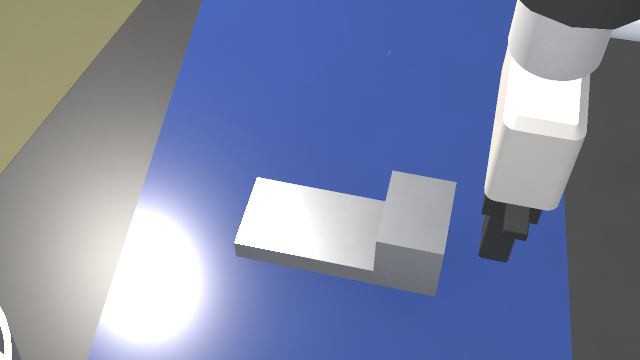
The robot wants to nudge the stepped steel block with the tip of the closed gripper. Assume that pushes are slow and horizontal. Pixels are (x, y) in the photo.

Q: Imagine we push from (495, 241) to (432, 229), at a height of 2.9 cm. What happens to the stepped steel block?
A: It slides along with almost no turn.
